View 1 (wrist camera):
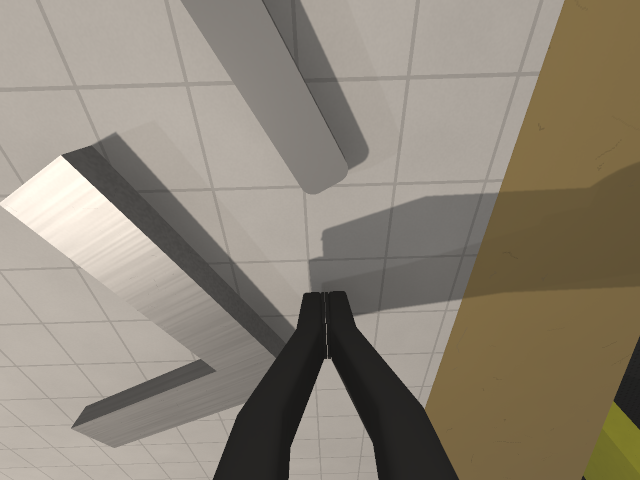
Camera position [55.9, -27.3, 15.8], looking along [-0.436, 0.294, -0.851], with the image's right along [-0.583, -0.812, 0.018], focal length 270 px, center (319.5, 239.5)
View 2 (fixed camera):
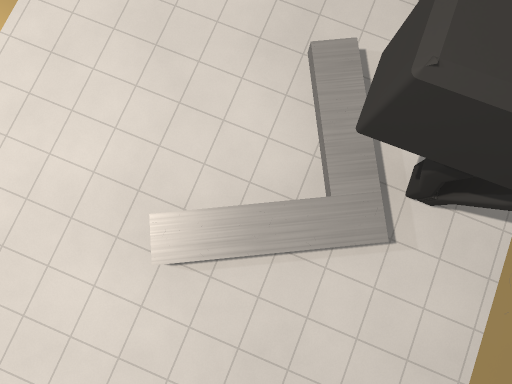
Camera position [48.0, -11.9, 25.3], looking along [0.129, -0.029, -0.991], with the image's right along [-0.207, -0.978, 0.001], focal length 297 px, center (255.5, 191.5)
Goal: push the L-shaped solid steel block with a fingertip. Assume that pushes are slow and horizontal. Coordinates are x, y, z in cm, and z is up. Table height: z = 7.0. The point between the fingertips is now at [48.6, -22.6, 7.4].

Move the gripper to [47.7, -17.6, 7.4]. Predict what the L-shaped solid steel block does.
It slides, and turns clockwise by about 15° (seen from above).
